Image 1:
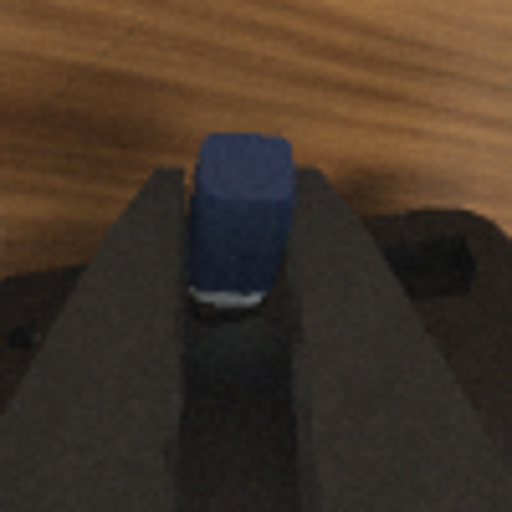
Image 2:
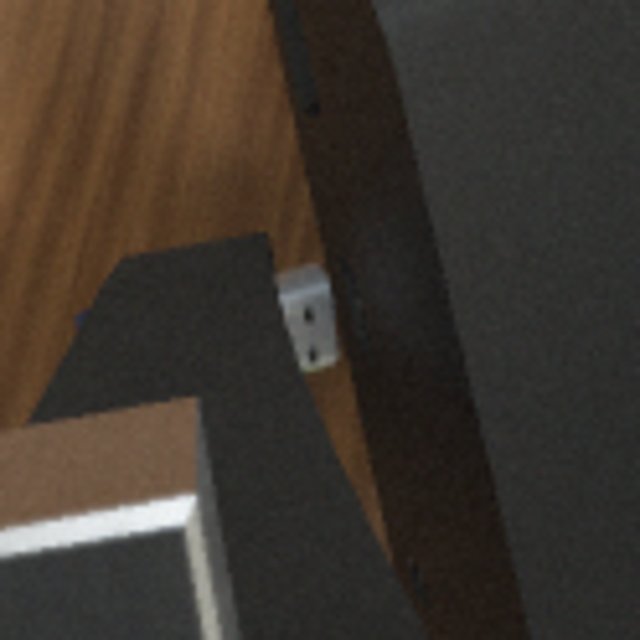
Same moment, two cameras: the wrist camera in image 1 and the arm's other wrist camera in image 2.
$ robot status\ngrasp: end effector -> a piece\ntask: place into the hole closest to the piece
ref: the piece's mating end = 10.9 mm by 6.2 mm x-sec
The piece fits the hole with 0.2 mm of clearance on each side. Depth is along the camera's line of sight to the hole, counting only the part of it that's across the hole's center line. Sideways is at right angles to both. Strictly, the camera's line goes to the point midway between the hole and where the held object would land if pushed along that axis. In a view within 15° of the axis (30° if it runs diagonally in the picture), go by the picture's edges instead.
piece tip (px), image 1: [226, 285]
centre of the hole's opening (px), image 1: [227, 302]
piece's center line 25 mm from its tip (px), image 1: [243, 186]
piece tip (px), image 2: [326, 312]
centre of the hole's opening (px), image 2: [354, 305]
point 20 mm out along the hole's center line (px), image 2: [198, 364]
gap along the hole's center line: 3.5 mm
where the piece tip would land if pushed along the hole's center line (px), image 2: [352, 302]
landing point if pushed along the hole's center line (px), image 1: [226, 298]
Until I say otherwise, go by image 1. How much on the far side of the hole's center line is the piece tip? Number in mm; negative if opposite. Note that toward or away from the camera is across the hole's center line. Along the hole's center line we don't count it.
0.8
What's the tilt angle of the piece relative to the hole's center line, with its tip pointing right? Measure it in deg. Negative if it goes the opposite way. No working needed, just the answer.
-5
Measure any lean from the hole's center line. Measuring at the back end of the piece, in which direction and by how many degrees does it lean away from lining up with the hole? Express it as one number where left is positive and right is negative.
-5°
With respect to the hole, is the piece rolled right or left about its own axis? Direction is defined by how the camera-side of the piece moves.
left
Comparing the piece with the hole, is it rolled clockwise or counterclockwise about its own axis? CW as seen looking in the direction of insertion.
clockwise
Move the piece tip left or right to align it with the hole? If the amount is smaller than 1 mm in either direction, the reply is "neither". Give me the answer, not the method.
neither
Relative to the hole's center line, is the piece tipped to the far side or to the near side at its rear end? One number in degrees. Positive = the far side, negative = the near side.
-2
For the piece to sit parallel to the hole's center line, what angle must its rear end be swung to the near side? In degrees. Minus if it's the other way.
-2
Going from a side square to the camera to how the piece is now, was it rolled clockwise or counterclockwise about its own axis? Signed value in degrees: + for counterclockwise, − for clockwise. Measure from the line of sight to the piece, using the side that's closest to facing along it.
9
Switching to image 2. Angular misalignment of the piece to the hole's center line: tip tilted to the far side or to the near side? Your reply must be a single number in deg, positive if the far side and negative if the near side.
5
